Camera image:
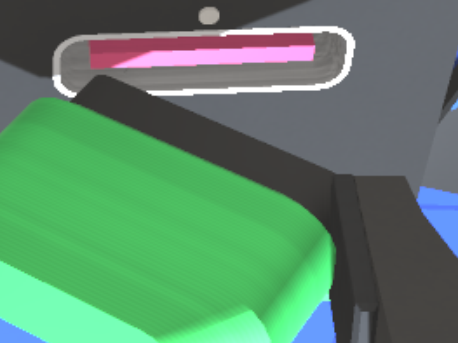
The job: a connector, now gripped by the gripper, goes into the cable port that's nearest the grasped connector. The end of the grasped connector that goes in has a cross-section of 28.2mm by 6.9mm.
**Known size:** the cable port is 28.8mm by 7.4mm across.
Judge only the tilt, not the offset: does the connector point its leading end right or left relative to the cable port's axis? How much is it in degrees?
36.9° right
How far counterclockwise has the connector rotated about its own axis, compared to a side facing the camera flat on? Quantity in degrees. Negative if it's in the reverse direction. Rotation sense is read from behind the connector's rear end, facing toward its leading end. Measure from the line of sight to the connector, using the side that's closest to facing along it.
26.2
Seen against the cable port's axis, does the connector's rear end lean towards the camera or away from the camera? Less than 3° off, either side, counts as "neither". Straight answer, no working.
Towards
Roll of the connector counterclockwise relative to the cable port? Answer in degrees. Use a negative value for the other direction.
3.3
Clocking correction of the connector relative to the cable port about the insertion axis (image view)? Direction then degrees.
CW 3.3 deg
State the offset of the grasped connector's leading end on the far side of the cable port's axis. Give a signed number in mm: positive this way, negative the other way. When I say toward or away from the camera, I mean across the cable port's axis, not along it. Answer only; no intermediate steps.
0
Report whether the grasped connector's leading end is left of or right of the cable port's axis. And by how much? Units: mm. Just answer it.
0 mm
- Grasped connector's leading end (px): x=216, y=146
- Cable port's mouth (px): x=204, y=62
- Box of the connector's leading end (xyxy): [93, 74, 348, 221]
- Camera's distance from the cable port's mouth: 15.5 cm
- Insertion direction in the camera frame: [-0.09, -0.77, 0.63]
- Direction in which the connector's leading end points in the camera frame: [0.54, -0.62, 0.57]
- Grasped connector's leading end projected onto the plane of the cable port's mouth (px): x=202, y=61
